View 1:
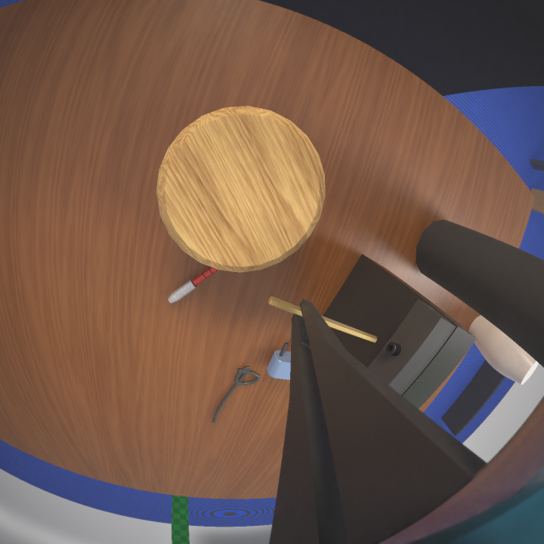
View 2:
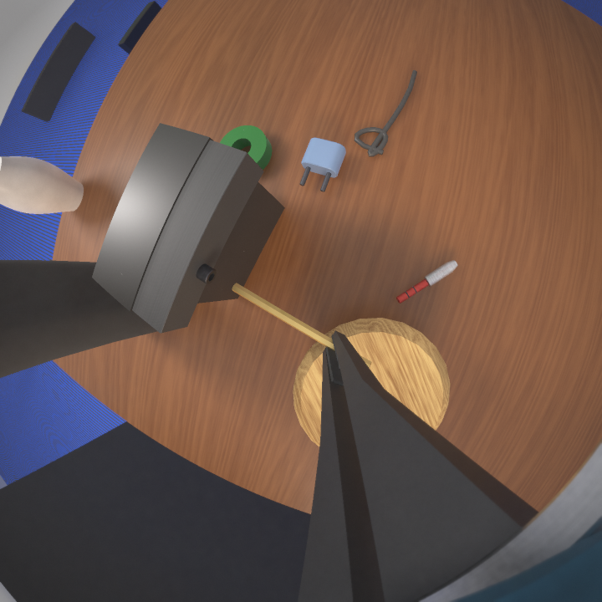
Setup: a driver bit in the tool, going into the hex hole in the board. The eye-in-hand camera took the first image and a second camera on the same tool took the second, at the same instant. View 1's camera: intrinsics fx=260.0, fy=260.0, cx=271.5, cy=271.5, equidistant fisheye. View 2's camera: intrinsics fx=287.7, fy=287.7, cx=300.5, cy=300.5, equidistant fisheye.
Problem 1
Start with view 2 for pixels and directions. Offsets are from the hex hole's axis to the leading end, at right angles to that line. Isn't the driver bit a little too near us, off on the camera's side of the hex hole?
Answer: No

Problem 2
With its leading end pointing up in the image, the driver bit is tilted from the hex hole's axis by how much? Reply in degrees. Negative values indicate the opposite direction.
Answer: 0

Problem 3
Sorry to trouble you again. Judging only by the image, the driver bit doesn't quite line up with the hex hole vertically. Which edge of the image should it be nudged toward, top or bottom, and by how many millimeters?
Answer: Bottom, 1.9 mm

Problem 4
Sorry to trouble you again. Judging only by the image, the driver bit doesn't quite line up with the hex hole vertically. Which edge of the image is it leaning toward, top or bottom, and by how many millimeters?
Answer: Top, 1.9 mm

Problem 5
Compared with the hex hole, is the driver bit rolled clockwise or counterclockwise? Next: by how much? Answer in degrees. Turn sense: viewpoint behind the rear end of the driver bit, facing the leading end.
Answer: Hard to tell from this view: somewhere between 8° clockwise and 31° counterclockwise. I'd look again from closer, or from another side.
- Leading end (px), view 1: (374, 339)
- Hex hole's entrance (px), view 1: (390, 348)
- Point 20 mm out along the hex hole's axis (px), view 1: (369, 341)
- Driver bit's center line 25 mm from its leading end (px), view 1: (346, 329)
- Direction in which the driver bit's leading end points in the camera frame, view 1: [0.86, 0.38, 0.33]
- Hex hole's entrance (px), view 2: (211, 277)
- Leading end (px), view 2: (234, 286)
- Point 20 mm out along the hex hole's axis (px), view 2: (244, 297)
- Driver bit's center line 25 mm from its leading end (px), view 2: (277, 312)
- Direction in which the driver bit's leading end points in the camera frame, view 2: [-0.86, -0.49, 0.15]
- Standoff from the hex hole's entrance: 10.5 mm
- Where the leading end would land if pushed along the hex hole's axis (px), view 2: (217, 276)
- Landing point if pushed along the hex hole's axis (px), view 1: (385, 343)

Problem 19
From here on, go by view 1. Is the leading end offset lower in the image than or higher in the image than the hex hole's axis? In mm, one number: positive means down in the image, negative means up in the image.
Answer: -1.8
